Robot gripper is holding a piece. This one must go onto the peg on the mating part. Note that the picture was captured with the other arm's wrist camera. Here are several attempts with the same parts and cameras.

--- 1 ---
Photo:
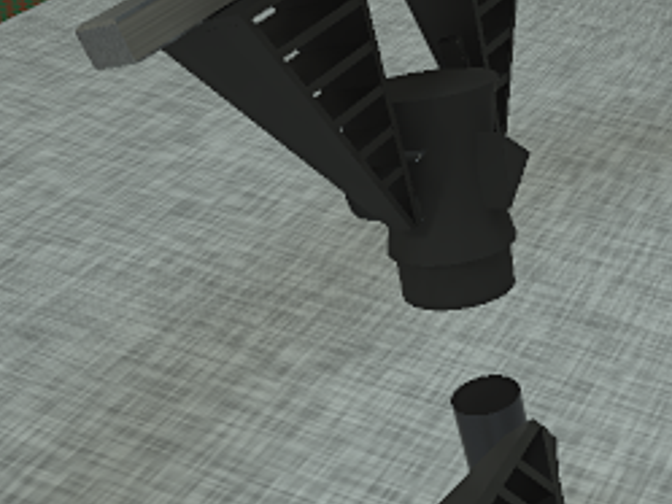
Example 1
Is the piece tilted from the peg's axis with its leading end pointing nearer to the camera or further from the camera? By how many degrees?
7 degrees nearer

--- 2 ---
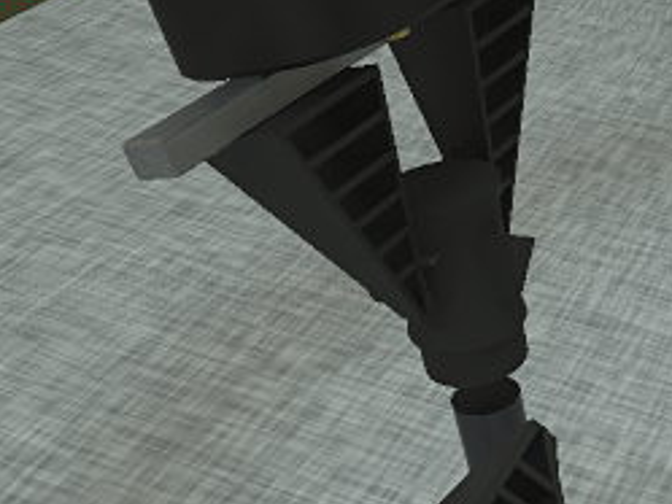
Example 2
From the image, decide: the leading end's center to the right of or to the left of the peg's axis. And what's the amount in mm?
0.0 mm
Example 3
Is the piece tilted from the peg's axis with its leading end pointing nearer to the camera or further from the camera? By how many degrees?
0 degrees

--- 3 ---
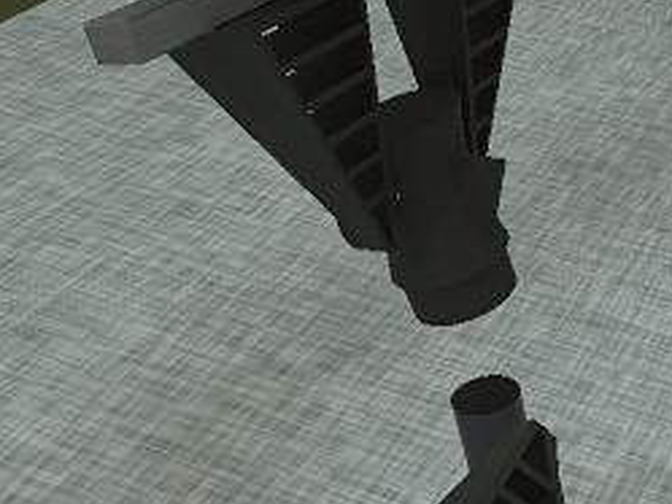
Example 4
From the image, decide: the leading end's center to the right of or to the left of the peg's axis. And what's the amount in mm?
0.8 mm right
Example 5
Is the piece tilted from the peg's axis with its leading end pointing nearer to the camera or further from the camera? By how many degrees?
1 degree nearer

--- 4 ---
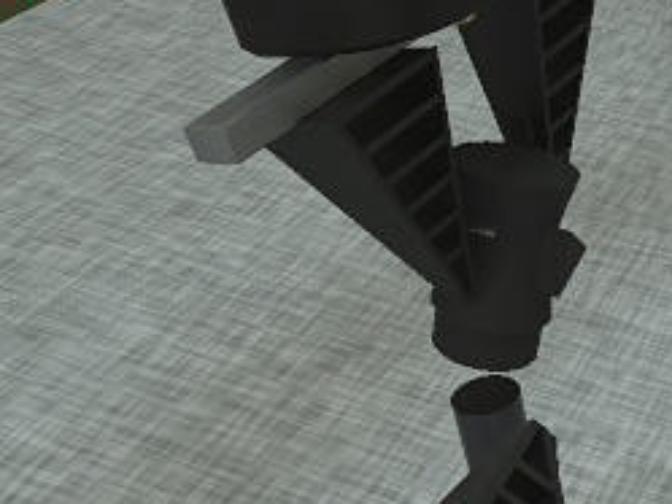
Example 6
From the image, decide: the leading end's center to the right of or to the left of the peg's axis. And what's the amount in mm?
2.2 mm right
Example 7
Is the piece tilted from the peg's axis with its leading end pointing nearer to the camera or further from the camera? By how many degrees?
1 degree nearer

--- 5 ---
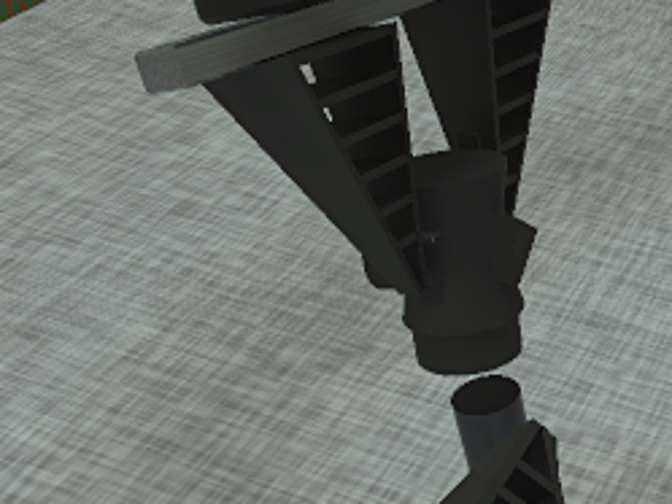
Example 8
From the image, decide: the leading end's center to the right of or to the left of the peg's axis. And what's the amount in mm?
1.1 mm left
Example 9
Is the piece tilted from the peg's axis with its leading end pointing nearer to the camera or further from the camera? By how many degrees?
7 degrees nearer

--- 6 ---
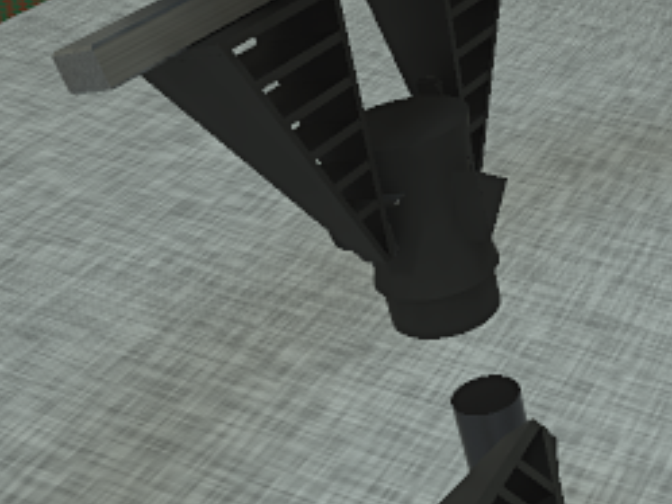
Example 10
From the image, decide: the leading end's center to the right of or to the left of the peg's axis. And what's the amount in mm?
3.7 mm left
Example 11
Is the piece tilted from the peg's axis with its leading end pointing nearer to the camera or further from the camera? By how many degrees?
0 degrees

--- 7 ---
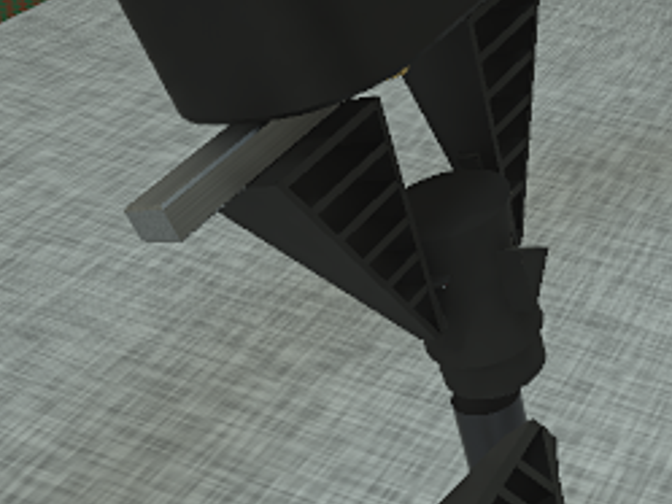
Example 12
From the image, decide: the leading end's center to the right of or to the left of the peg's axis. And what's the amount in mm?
3.3 mm right
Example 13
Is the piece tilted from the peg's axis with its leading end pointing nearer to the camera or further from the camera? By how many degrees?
4 degrees further

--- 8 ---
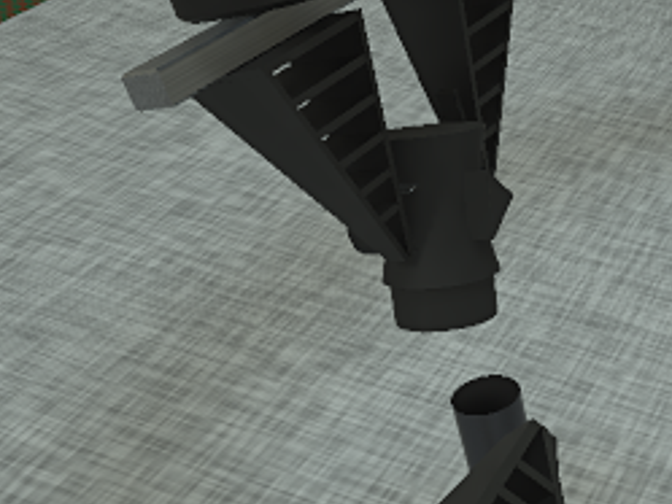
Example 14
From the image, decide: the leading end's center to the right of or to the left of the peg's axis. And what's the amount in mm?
4.1 mm left
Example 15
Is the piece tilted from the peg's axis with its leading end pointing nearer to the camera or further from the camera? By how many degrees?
14 degrees nearer
